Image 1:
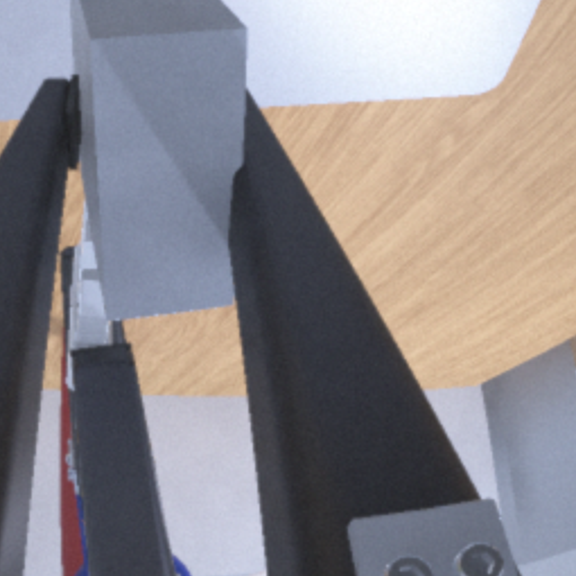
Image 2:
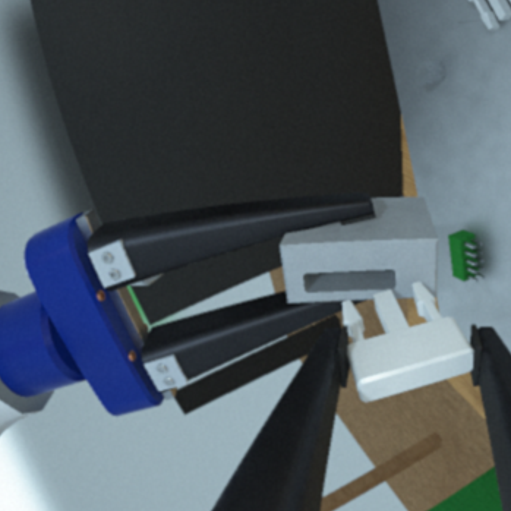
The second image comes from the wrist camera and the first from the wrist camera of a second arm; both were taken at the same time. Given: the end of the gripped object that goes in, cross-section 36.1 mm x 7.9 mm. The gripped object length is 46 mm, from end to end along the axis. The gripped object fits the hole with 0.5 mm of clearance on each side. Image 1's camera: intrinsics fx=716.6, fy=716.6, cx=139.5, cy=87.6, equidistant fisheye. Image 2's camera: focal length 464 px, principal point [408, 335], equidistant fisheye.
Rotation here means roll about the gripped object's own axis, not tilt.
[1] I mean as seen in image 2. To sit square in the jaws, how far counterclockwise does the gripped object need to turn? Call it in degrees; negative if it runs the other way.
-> -5.8
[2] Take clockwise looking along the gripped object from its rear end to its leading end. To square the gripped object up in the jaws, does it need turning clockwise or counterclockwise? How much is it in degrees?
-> 5.8° clockwise
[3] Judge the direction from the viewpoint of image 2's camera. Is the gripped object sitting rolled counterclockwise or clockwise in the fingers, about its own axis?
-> counterclockwise
